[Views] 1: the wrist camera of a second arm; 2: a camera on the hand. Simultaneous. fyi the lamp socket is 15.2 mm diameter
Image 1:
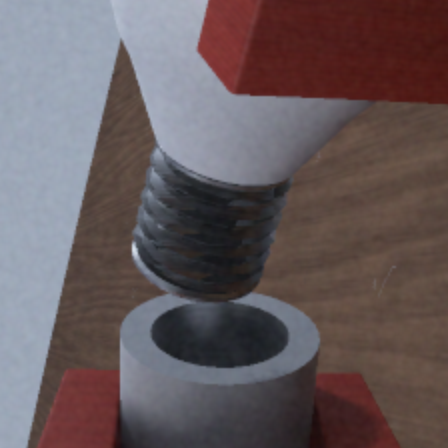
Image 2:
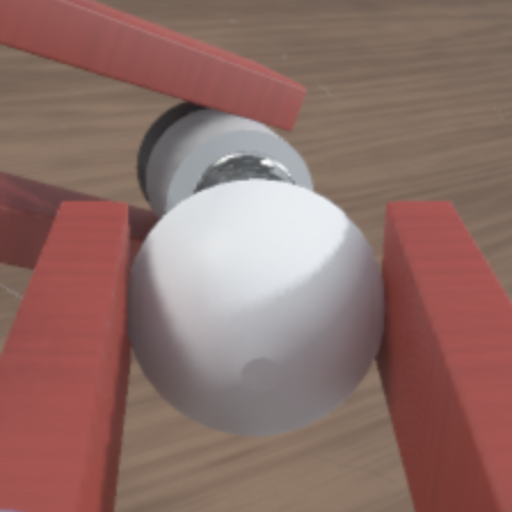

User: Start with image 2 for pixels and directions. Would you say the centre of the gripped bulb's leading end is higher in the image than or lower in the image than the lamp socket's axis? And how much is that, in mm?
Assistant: 3.9 mm higher

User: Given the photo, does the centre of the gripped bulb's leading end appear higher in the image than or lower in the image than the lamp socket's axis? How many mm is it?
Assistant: 3.9 mm higher

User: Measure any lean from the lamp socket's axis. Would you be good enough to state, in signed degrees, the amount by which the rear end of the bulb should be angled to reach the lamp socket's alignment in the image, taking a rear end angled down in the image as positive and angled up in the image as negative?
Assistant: -6°

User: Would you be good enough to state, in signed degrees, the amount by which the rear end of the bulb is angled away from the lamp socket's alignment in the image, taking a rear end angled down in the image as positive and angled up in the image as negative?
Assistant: +6°

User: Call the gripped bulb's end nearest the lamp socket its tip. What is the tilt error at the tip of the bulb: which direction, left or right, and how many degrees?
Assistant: Right, 14°
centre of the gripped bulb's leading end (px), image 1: (195, 263)
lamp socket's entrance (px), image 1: (220, 332)
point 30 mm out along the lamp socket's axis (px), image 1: (231, 61)
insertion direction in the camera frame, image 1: [-0.02, 0.93, 0.37]
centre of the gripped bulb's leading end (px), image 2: (245, 197)
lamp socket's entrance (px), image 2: (241, 203)
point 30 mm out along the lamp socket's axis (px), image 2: (309, 275)
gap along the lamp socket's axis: 9.7 mm
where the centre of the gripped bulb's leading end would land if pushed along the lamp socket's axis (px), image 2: (227, 178)
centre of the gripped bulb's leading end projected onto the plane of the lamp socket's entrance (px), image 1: (193, 347)

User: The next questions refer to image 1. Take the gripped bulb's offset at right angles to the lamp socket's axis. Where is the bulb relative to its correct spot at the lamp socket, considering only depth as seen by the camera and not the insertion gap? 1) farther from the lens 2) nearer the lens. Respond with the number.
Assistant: 2
